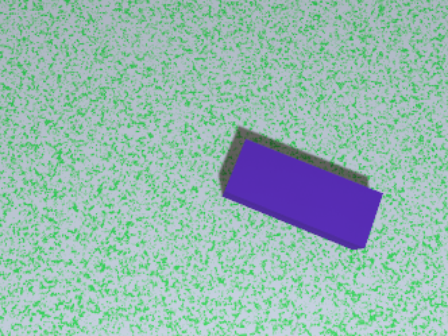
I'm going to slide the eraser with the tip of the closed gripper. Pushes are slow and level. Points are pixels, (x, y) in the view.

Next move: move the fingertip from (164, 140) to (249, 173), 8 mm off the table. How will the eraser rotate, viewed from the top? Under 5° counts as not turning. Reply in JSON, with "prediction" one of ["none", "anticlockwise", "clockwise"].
{"prediction": "none"}

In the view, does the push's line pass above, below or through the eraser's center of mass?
Through it

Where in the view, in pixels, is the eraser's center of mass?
(299, 195)
